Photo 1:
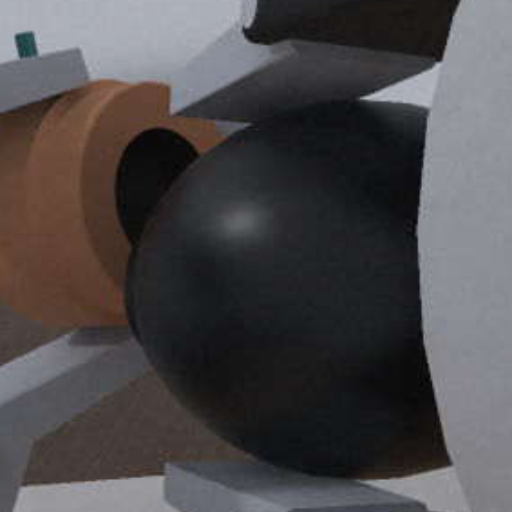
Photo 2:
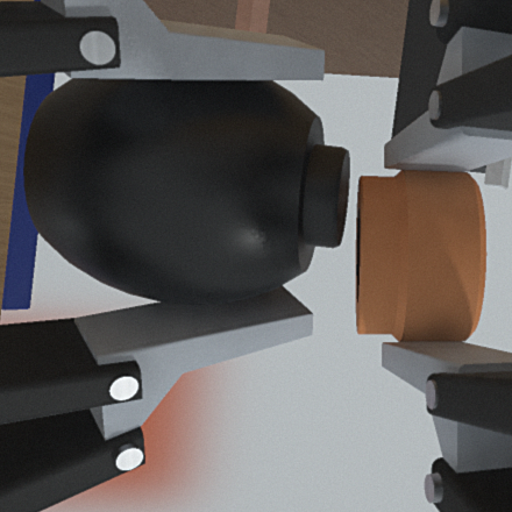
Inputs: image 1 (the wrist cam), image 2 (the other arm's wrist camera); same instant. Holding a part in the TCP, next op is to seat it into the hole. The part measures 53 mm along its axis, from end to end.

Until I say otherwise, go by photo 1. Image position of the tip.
(166, 290)
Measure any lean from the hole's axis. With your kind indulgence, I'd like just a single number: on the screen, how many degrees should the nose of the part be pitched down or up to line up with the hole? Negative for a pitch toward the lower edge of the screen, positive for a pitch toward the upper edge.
-3°
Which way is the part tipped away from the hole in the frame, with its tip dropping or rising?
rising
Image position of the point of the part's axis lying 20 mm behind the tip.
(290, 290)
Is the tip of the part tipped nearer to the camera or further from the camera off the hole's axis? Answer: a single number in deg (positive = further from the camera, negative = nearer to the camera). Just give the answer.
-8
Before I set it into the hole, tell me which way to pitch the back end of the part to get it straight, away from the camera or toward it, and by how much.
Toward the camera by 8°
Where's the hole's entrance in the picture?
(166, 198)
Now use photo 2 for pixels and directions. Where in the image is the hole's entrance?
(358, 255)
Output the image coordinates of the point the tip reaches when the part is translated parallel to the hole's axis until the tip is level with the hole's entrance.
(360, 199)
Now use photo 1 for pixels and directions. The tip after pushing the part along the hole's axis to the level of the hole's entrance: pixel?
(149, 291)
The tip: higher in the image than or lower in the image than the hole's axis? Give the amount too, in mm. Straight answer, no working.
13.0 mm lower
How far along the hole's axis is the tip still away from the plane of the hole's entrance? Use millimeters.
3.2 mm
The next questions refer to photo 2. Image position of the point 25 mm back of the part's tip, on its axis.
(214, 184)
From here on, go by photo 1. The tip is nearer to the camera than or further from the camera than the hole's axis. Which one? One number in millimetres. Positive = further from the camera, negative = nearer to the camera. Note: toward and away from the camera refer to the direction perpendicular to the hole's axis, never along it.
-5.3
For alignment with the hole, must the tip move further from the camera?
yes
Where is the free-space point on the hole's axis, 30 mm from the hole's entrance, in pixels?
(336, 177)
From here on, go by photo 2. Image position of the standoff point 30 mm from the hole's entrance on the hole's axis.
(208, 252)
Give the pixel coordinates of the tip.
(343, 198)
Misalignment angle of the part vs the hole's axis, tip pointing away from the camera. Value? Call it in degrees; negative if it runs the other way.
-7
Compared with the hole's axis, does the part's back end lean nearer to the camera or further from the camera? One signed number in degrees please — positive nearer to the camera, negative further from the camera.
-7
